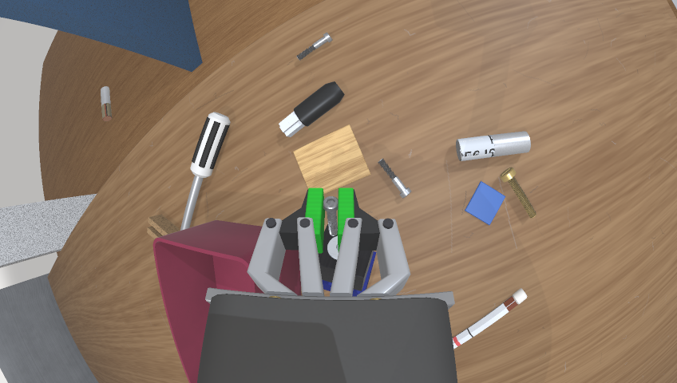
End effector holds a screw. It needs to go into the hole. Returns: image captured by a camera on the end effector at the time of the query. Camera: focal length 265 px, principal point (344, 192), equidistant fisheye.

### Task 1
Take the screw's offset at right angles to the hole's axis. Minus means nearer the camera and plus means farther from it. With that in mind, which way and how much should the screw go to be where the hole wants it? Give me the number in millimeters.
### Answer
-2 mm
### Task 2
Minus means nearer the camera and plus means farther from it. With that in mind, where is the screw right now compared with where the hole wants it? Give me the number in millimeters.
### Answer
+2 mm
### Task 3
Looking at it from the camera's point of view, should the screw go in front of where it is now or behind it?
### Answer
front
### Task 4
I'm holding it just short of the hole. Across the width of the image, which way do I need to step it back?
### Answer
To the right.
